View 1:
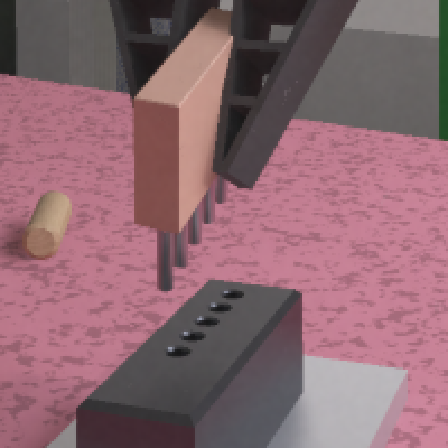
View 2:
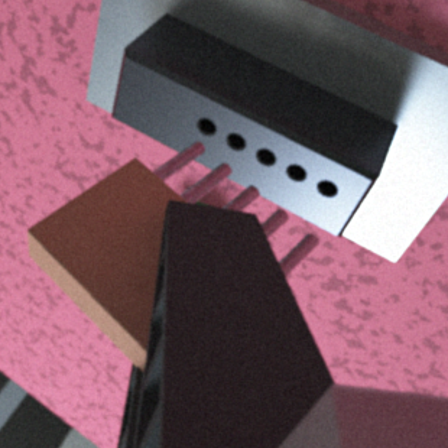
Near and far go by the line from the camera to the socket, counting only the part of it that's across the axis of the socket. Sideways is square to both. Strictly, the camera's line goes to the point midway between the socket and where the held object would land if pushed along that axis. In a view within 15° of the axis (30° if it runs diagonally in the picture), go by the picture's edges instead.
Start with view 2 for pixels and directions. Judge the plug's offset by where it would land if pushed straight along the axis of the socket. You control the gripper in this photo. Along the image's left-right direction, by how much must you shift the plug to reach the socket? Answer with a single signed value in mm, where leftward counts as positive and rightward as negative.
+1.7 mm
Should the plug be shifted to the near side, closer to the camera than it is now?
No
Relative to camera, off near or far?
Near
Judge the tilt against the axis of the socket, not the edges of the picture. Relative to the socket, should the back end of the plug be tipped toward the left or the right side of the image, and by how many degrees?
Toward the right side, 15.1 degrees
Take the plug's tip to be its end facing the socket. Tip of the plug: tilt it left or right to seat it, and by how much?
Left by 15.1°
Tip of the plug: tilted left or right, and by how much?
Right by 15.1°
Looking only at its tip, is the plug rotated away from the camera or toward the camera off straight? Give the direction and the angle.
Toward the camera, 8.6°
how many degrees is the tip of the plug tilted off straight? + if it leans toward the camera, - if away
+8.6°
